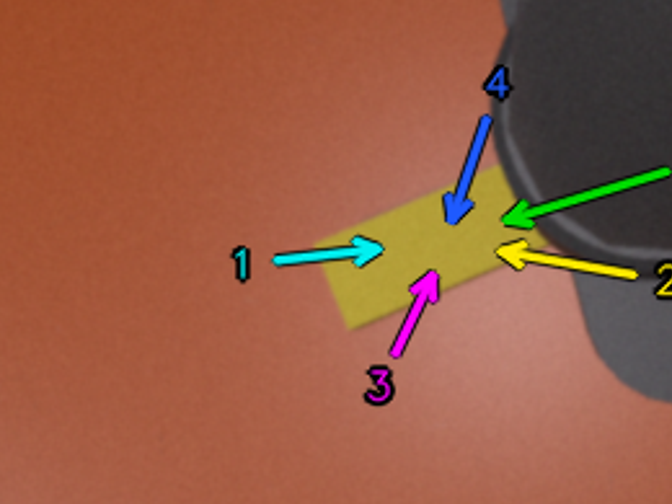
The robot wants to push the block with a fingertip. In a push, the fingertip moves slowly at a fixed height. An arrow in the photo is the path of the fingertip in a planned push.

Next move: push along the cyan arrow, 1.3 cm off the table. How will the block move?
It slides along with almost no turn.
